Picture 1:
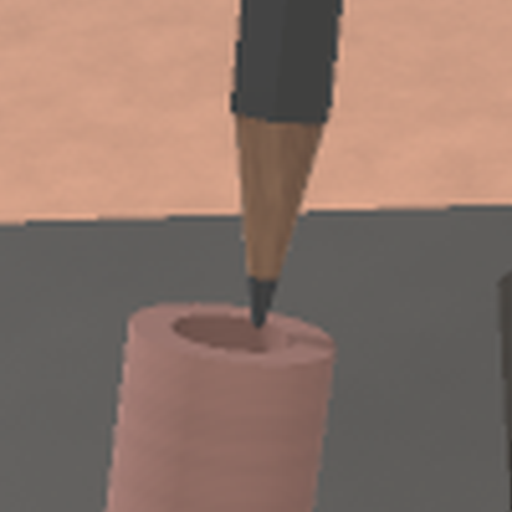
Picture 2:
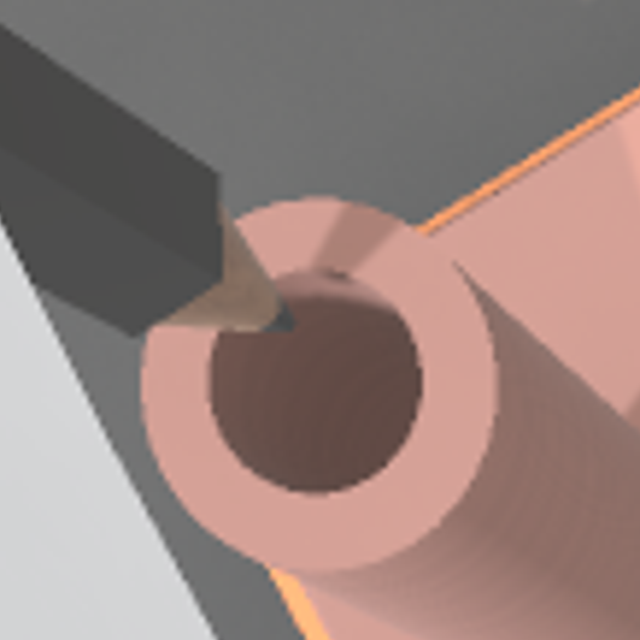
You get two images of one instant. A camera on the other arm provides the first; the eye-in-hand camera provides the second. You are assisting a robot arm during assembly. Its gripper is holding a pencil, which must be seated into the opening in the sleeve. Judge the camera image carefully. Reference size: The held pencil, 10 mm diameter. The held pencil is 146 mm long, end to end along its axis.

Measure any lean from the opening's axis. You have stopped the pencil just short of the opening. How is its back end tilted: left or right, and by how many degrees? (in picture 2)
Left, 3°
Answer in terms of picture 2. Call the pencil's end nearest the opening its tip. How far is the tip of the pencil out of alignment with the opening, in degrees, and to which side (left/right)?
3 degrees, right
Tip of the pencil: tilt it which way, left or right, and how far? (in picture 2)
3° to the left
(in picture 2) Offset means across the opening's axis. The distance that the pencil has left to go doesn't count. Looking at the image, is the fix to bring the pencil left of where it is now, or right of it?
The fix is to bring it right.
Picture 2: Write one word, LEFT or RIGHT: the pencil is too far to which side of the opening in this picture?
LEFT
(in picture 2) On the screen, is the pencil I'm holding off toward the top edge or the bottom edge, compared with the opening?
top
